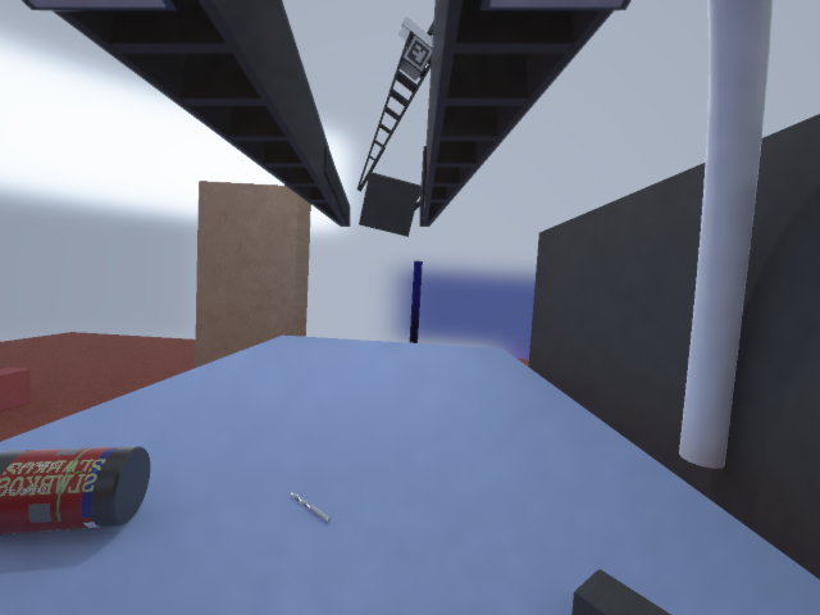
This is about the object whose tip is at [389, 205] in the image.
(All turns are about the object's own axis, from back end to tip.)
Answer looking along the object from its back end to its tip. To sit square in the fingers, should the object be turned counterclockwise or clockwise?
counterclockwise
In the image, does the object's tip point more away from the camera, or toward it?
toward
